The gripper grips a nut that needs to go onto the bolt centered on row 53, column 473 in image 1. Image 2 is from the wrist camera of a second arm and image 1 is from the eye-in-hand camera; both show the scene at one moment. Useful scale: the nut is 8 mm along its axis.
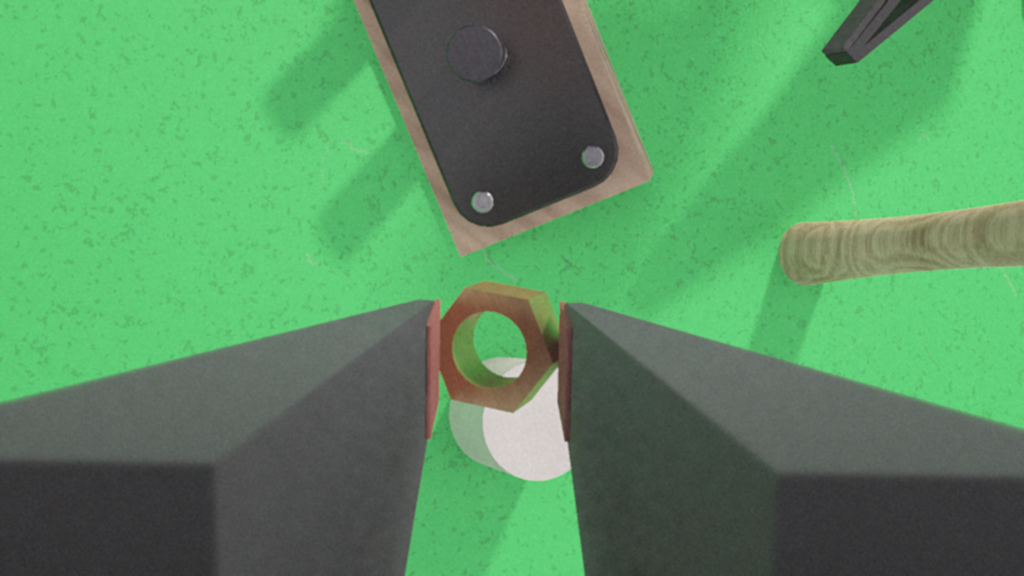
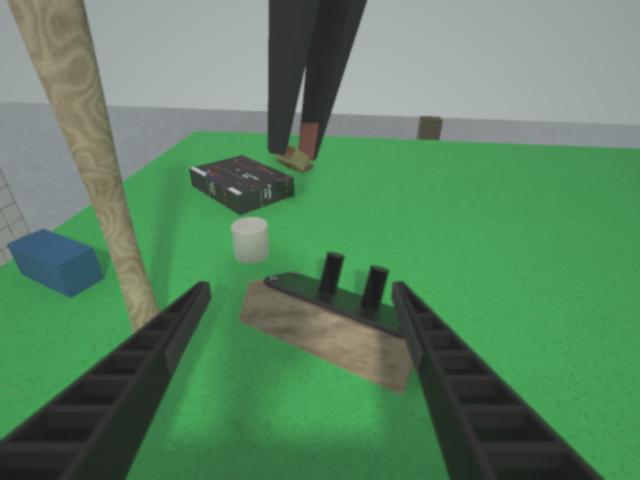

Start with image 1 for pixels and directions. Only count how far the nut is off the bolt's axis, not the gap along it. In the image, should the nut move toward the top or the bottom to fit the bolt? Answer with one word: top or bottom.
top
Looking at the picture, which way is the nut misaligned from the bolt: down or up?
Down
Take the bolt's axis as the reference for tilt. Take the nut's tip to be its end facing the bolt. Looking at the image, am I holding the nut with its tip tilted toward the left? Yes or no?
No
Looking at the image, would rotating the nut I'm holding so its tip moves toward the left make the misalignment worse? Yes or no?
No
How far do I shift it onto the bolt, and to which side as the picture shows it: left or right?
8.1 mm to the left
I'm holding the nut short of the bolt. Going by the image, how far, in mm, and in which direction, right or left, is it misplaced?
8.1 mm, right
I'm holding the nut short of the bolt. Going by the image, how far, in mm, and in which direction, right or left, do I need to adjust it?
8.1 mm, left
